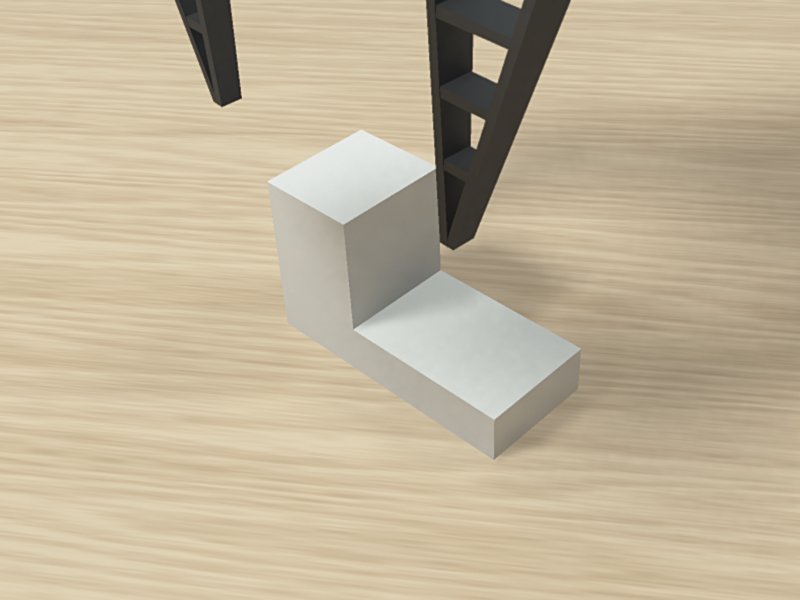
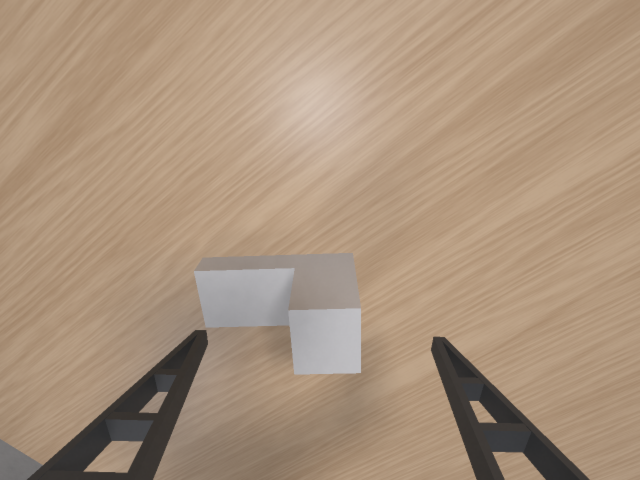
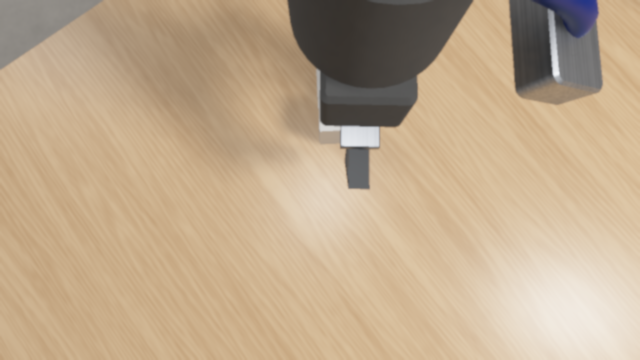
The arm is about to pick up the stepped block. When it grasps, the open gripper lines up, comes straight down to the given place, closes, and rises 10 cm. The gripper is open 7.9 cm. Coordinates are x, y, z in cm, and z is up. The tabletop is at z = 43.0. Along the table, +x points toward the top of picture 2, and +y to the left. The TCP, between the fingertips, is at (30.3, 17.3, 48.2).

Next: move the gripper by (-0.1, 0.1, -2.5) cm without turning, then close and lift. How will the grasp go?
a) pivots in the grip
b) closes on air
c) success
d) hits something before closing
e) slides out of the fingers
c

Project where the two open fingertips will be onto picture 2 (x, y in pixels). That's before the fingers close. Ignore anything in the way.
(223, 298) and (413, 303)

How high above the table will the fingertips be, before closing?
2.7 cm

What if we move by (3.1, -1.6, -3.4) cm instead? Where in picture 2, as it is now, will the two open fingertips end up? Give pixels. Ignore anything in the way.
(262, 218) and (461, 224)

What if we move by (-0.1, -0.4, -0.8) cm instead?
(223, 326) and (436, 332)

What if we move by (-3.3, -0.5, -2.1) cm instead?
(242, 365) and (421, 370)

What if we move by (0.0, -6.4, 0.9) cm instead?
(394, 357) and (637, 364)

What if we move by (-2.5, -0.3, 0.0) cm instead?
(223, 389) and (431, 395)

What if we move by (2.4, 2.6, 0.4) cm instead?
(111, 283) and (362, 290)

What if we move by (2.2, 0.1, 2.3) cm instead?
(168, 327) and (460, 336)
